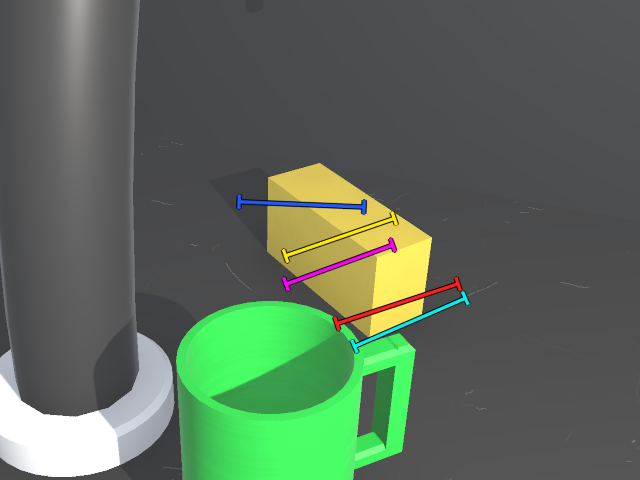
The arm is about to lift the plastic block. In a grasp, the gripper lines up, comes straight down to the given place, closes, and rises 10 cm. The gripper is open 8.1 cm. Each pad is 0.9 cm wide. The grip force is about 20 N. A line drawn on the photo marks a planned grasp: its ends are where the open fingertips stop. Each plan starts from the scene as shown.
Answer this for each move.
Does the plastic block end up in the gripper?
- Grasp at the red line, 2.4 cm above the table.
No
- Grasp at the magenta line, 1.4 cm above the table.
Yes
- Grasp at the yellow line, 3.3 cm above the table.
Yes
